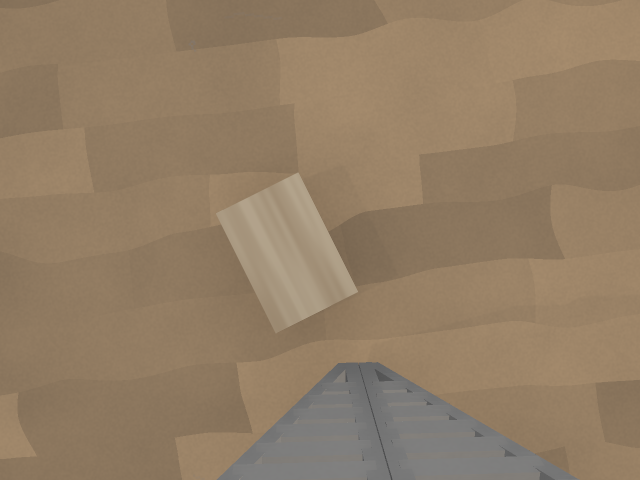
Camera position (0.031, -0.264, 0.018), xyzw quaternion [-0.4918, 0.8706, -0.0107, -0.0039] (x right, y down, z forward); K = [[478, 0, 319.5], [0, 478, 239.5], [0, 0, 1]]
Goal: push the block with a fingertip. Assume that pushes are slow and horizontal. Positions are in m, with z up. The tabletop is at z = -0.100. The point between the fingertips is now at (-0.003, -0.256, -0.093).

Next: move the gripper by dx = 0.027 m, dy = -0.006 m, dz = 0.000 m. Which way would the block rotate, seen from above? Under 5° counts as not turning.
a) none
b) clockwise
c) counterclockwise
c

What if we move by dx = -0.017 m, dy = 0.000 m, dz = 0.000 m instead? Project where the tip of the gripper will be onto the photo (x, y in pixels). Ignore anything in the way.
(396, 456)

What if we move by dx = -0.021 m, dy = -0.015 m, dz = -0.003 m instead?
(456, 432)

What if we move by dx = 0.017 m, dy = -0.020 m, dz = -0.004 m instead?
(390, 283)
